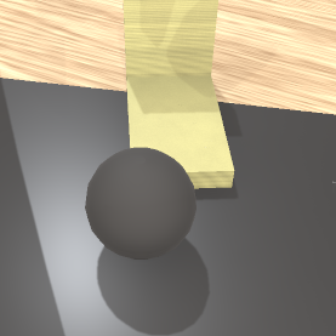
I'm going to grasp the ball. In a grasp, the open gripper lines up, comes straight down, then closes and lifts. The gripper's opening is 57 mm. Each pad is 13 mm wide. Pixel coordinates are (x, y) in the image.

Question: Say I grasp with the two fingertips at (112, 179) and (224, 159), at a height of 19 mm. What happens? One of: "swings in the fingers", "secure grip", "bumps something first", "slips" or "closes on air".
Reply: bumps something first
